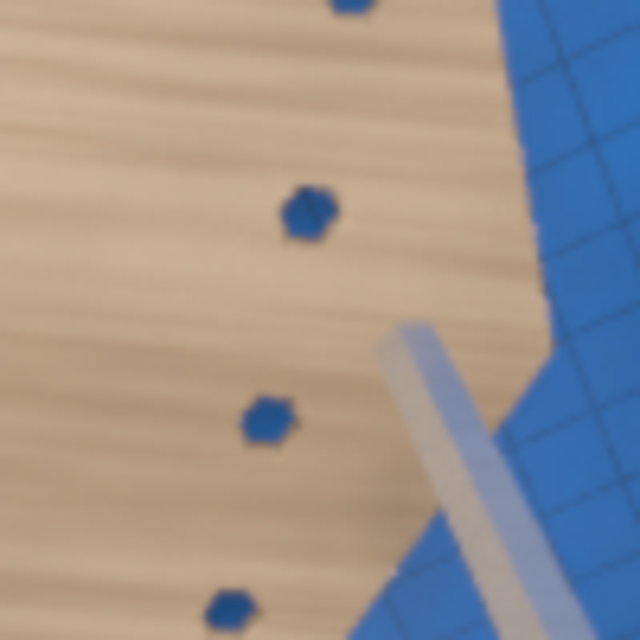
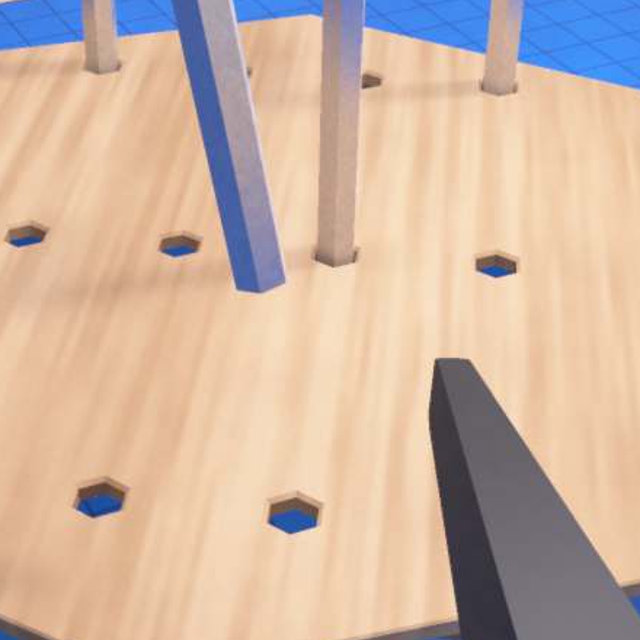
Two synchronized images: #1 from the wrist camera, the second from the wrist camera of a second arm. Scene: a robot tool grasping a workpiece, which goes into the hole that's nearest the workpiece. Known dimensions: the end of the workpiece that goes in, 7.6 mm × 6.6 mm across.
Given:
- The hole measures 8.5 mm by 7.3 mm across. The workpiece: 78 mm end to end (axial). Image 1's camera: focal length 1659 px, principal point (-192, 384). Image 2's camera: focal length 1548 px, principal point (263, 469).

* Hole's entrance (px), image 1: (312, 216)
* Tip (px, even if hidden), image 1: (407, 347)
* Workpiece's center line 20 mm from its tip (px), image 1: (455, 448)
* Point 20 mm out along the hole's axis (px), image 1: (359, 258)
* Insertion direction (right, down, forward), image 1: [0.01, -0.34, 0.94]
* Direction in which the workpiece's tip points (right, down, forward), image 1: [0.07, -0.51, 0.86]
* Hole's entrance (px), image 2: (293, 512)
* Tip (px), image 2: (262, 282)
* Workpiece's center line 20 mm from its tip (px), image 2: (232, 141)
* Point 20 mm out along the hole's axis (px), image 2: (294, 403)
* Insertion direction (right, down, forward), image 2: [0.00, 0.77, 0.64]
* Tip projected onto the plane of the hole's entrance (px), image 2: (262, 510)
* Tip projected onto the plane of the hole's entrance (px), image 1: (306, 249)
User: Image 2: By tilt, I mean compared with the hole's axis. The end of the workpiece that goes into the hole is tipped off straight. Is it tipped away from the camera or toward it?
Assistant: toward
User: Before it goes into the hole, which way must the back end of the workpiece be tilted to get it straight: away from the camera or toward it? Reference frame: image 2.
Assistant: The back end must be tilted 4° toward the camera.
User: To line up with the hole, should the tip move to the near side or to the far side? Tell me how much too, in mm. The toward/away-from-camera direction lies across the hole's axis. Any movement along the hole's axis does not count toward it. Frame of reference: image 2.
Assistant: 0 mm
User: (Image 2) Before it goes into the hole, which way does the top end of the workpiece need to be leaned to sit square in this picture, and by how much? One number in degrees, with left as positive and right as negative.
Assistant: -11°
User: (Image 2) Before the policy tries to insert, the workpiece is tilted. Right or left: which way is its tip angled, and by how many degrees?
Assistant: Right, 11 degrees
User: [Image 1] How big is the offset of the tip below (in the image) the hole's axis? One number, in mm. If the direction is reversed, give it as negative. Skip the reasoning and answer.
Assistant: 4
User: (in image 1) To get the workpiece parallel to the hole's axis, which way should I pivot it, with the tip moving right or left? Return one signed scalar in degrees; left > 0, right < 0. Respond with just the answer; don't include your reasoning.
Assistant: 4
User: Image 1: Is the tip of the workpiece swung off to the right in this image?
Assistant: Yes.
